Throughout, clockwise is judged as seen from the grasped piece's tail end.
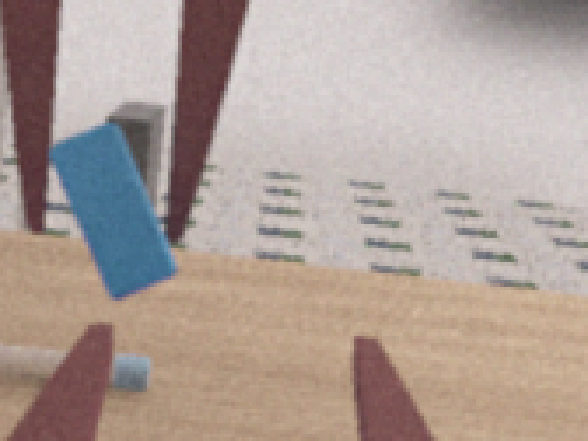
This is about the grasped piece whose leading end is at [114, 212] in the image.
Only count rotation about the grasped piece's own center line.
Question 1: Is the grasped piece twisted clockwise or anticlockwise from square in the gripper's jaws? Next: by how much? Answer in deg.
27° clockwise
